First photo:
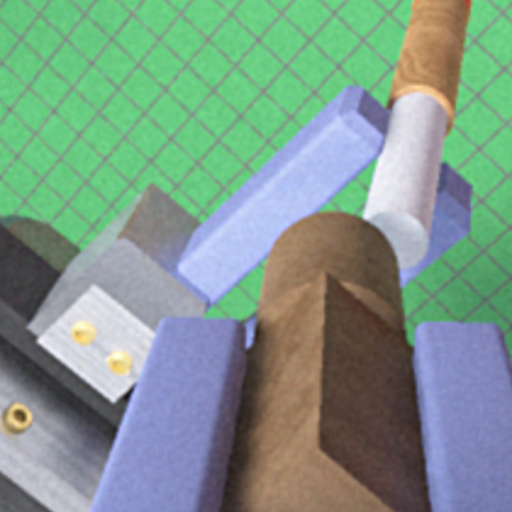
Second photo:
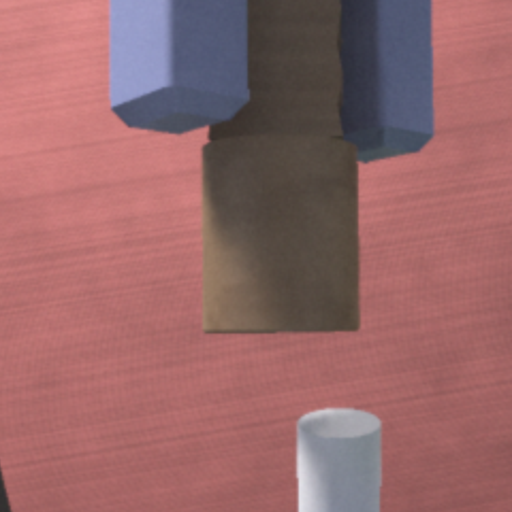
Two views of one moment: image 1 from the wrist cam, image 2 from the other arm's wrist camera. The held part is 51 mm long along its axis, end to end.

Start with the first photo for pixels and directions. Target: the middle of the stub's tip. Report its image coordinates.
(393, 240)
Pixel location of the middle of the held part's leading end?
(332, 273)
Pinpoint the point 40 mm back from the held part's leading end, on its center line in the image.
(326, 467)
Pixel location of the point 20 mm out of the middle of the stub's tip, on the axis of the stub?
(373, 335)
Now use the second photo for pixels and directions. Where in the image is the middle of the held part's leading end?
(282, 332)
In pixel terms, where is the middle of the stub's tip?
(339, 422)
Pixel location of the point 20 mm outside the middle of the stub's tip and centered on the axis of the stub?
(338, 252)
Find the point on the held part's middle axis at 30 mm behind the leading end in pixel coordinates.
(279, 62)
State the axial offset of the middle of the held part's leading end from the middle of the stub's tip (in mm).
12 mm
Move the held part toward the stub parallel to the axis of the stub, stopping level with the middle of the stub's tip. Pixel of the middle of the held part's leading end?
(283, 431)
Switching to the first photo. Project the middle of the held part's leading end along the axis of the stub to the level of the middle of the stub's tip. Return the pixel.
(346, 223)
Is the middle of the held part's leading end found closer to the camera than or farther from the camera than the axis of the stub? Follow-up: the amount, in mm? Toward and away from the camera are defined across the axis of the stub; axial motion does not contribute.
closer, 1 mm
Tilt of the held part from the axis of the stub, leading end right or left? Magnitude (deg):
left, 7°
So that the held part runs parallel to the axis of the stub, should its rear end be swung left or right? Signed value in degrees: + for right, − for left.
-7
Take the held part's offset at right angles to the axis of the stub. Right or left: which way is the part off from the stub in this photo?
It's off to the left.
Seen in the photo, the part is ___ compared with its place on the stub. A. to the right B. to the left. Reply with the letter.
B
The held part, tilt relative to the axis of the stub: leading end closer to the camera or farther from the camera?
farther
